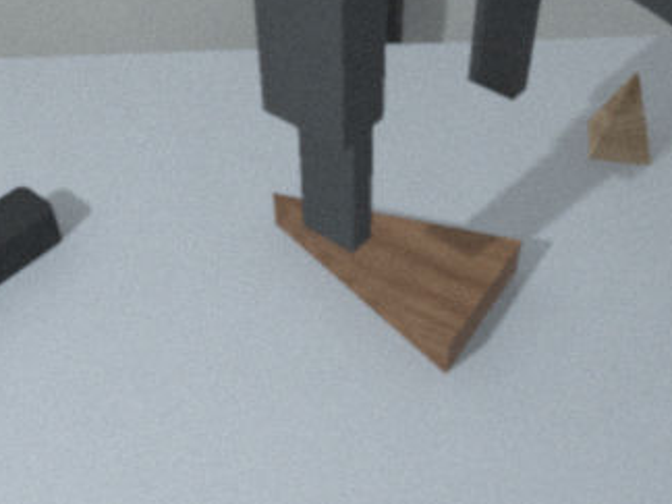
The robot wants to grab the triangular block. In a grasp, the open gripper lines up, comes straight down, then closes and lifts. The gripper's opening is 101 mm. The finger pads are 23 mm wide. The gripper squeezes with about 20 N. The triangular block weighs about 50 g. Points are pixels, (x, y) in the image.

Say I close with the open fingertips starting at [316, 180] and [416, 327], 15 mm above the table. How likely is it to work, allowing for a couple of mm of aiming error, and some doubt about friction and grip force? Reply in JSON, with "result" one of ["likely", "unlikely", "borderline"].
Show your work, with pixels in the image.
Way in: a finger hits the triangular block at [420, 319].
Answer: {"result": "unlikely"}
